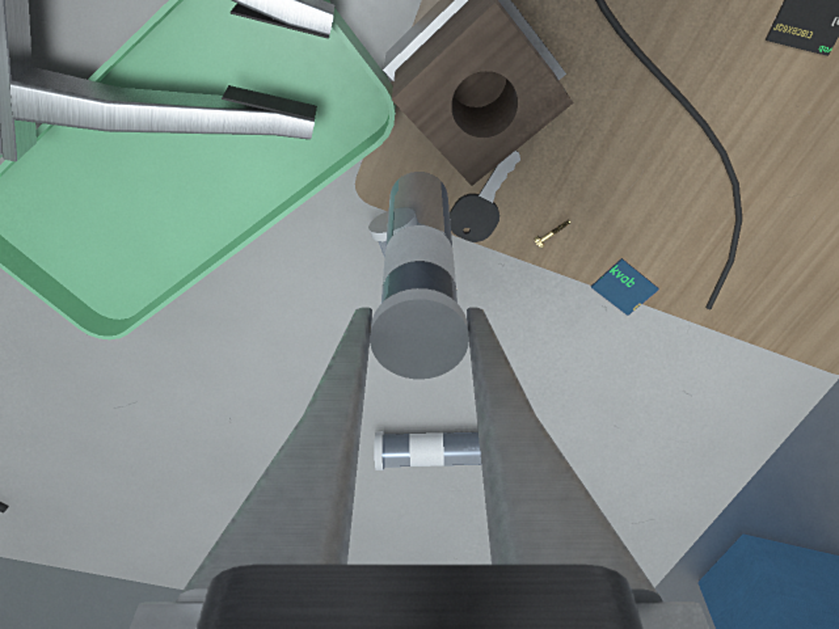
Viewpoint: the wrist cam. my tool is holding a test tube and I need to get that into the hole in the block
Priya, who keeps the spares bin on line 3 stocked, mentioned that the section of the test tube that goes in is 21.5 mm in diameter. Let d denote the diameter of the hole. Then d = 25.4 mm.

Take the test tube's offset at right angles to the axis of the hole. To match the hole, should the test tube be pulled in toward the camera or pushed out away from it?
Pulled in
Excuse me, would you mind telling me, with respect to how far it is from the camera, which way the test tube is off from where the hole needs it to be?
Too far from the camera
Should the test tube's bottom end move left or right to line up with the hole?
right
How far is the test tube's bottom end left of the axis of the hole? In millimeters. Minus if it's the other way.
28.3
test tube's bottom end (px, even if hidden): (418, 197)
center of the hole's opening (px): (484, 105)
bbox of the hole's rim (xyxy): [451, 71, 517, 137]
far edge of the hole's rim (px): (487, 137)
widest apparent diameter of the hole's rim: 68 px
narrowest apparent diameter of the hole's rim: 64 px
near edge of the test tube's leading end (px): (415, 173)
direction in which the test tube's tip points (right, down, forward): [0.00, -0.56, 0.83]
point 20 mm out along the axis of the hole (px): (489, 122)
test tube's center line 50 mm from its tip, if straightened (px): (418, 265)
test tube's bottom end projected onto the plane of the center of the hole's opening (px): (419, 170)
